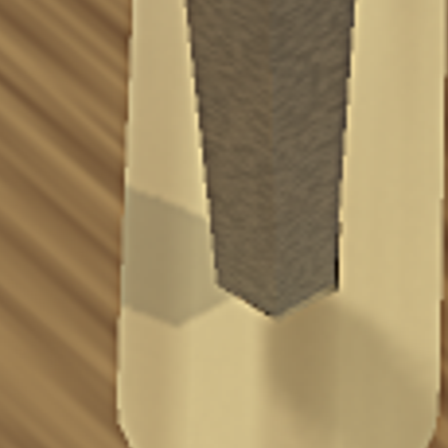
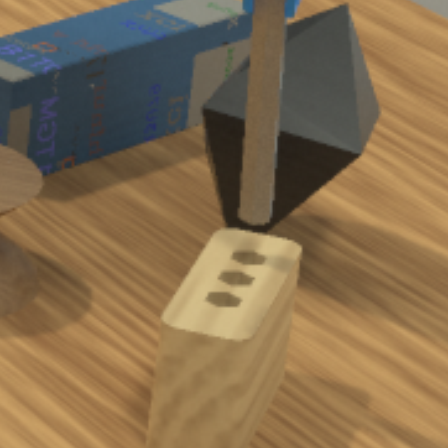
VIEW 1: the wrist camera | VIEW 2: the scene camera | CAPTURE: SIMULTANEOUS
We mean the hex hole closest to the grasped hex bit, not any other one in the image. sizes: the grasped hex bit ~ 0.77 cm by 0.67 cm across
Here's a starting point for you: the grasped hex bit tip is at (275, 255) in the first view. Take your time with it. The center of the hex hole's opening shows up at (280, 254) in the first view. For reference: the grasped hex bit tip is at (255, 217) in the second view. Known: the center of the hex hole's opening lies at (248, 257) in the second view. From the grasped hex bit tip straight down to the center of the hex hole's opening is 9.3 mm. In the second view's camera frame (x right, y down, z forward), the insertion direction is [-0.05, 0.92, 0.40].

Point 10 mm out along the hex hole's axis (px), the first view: (275, 224)
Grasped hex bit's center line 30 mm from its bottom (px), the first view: (270, 20)
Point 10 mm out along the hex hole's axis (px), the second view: (253, 217)
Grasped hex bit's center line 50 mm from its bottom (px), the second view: (269, 21)
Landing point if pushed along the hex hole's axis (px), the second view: (250, 254)
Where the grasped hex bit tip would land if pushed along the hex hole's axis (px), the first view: (279, 281)
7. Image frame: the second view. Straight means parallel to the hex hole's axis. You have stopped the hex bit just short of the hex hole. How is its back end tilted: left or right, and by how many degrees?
Left, 3°
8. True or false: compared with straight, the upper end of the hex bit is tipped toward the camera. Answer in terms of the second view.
True
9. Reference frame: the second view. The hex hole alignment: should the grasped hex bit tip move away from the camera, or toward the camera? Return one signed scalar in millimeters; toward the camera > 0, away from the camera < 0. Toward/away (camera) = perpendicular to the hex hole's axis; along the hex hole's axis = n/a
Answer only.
1.7
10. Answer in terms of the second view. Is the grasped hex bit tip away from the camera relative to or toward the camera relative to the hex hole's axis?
Away
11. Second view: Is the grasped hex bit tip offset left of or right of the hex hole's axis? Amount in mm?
Right, 0.3 mm
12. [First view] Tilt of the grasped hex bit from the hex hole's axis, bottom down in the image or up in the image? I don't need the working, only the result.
Down
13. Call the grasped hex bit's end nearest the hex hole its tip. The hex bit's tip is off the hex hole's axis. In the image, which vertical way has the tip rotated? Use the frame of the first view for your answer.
Down
